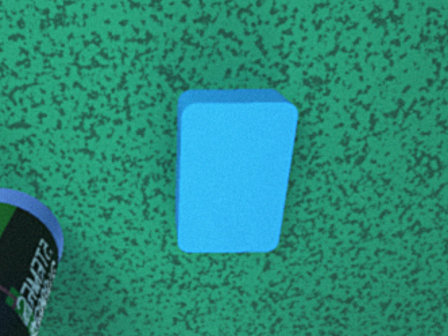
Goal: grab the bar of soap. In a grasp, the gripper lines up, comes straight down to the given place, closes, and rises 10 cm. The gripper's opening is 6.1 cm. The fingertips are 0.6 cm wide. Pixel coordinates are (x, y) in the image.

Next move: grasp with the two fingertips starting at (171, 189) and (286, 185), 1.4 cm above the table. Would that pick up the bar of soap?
Yes.
